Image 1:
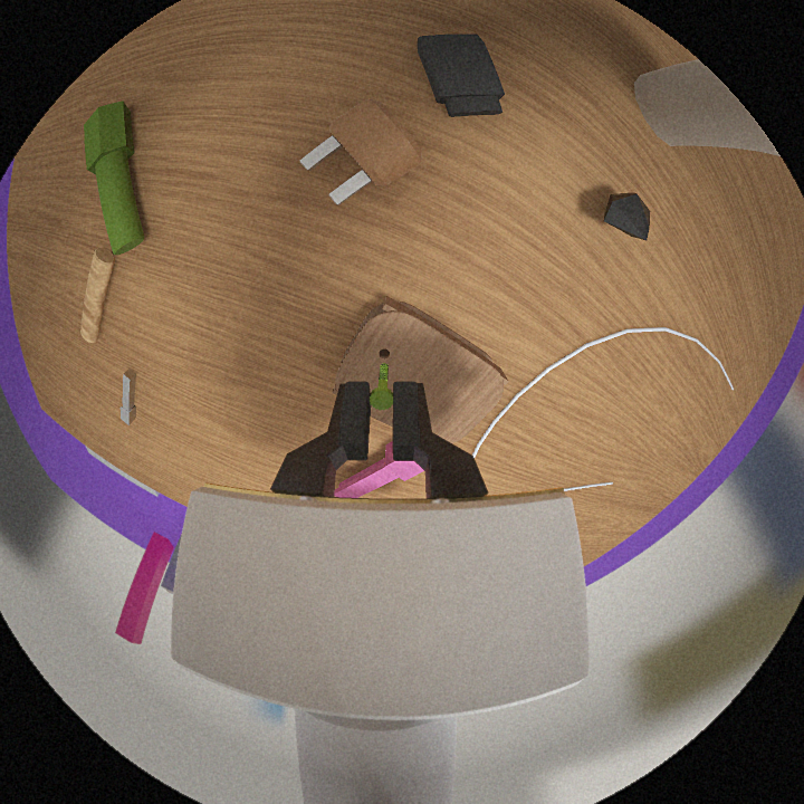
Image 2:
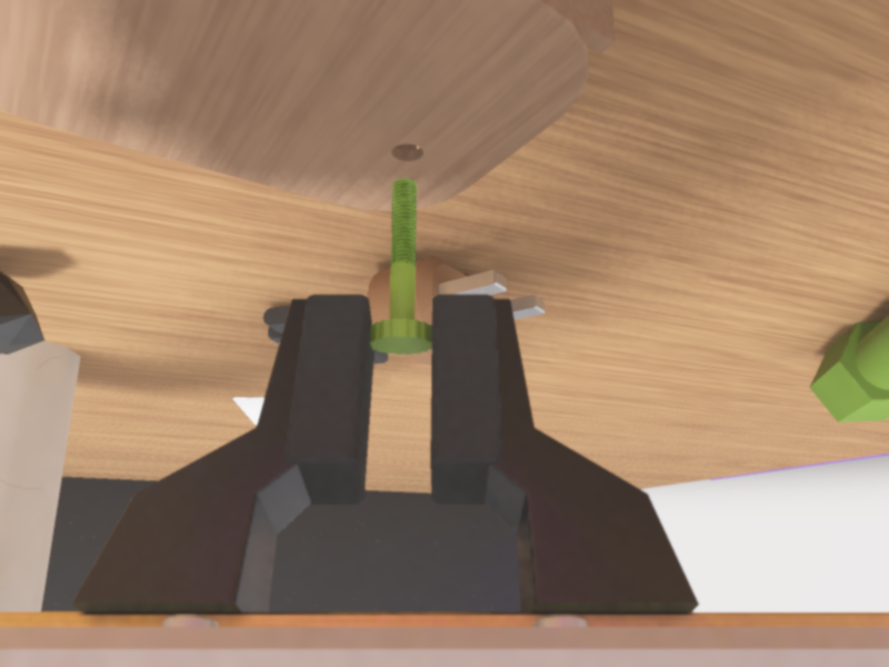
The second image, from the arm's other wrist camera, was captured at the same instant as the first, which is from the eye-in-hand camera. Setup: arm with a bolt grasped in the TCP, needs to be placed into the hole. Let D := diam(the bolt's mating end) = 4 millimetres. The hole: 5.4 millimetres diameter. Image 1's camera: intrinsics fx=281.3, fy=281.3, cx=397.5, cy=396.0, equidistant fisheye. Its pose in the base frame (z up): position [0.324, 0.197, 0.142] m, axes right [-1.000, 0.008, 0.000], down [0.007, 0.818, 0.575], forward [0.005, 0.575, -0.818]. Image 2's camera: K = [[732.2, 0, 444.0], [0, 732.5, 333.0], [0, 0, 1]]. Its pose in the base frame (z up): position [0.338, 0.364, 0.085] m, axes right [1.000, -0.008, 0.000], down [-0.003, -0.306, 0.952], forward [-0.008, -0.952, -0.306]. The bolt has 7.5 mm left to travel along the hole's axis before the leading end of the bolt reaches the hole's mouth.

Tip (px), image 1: (384, 366)
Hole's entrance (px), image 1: (384, 353)
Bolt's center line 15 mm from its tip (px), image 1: (382, 383)
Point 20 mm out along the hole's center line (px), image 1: (382, 374)
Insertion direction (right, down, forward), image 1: [0.00, -0.58, 0.82]
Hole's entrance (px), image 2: (407, 152)
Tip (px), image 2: (404, 184)
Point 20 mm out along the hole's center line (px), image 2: (405, 263)
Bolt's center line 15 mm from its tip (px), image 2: (403, 270)
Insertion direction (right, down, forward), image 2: [0.00, -0.95, 0.31]
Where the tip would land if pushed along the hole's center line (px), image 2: (405, 143)
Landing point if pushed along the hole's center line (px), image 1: (384, 359)

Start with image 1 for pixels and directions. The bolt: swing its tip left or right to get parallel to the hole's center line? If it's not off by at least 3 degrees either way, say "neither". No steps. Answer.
neither

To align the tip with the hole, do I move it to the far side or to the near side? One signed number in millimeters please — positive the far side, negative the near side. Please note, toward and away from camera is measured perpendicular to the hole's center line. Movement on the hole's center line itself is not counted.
-2.9

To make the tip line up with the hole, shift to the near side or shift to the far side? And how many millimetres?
2.9 mm to the near side

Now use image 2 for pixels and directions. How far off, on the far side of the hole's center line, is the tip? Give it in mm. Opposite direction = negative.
-2.9

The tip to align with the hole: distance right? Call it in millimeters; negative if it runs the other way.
+0.4

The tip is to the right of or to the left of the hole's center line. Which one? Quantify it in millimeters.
0.4 mm left
